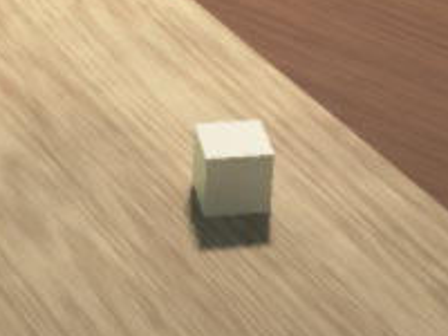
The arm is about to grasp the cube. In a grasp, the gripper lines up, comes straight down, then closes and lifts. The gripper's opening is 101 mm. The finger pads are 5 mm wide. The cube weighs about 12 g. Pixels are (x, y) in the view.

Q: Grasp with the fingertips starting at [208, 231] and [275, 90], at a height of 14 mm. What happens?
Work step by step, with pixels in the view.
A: Way in: clear.
The fingers overlap it by 10 mm from their tips.
Width at the pads: 28 mm
Once gripped, the pads press on it about 10° from head-on.
Weight: about 12 g
Center of mass: [232, 167], 3 mm horizontally from the middle of where it's gripped
The pads can hold that.
Answer: It's held firmly, and lifts cleanly.
